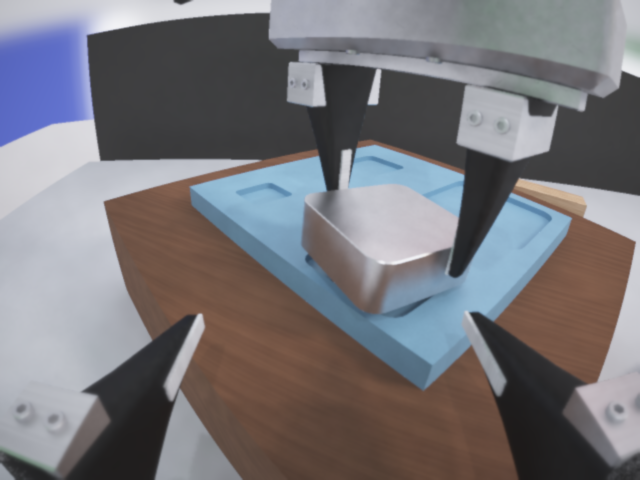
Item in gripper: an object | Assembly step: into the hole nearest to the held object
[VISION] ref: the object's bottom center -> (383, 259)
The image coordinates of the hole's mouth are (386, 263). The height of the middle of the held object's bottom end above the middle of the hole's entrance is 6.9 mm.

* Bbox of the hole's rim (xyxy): [297, 223, 470, 323]
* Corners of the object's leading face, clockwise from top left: (294, 239), (392, 220), (472, 279), (367, 319)
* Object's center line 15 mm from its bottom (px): (390, 228)
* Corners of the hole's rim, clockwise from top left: (297, 257), (381, 223), (470, 268), (393, 323)
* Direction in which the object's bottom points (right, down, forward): [-0.10, 0.87, 0.49]
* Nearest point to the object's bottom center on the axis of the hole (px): (388, 250)
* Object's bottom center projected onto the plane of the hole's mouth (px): (381, 273)
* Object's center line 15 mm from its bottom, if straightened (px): (387, 228)

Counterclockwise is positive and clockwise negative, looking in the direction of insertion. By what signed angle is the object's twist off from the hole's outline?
-11°

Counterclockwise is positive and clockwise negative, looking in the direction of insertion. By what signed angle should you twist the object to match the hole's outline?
+11°

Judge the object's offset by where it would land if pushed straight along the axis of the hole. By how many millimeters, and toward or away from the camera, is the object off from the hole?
8 mm toward the camera.

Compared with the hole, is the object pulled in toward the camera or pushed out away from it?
Pulled in

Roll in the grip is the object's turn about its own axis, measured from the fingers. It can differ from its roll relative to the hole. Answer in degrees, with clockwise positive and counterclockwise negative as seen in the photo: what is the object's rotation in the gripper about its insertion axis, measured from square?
+11°
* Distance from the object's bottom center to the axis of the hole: 9 mm
